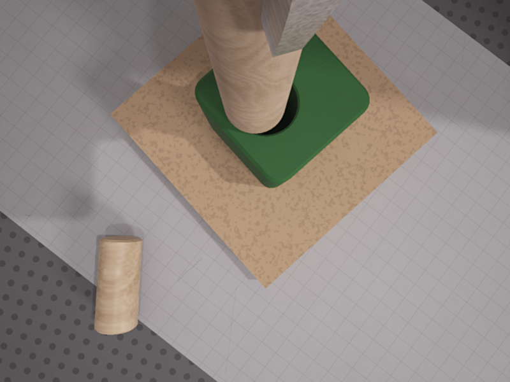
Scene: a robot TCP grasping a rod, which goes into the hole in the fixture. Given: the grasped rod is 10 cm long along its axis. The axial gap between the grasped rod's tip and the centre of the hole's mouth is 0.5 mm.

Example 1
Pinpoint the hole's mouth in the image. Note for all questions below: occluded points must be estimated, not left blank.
[265, 102]
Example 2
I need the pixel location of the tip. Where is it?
[254, 104]
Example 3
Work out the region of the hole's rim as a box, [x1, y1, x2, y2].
[233, 70, 297, 134]
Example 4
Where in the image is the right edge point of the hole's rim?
[297, 105]
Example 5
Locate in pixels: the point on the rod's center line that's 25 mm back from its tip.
[254, 81]
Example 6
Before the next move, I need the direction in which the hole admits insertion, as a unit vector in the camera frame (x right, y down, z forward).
[-0.01, 0.04, 1.00]
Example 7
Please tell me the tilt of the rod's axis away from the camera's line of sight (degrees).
19
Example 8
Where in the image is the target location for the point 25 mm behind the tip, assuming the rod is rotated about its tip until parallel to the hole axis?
[255, 83]
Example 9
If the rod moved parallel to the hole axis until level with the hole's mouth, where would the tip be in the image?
[254, 105]
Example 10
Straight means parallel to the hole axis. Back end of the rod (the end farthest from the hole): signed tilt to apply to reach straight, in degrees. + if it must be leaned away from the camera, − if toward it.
-2°
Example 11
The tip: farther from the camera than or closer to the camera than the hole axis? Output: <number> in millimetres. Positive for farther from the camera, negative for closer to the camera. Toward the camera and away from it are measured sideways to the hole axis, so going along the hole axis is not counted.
-1.7
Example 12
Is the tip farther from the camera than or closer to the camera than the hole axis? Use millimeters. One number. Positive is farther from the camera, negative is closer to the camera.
-1.7
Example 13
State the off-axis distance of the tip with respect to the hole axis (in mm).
5.0
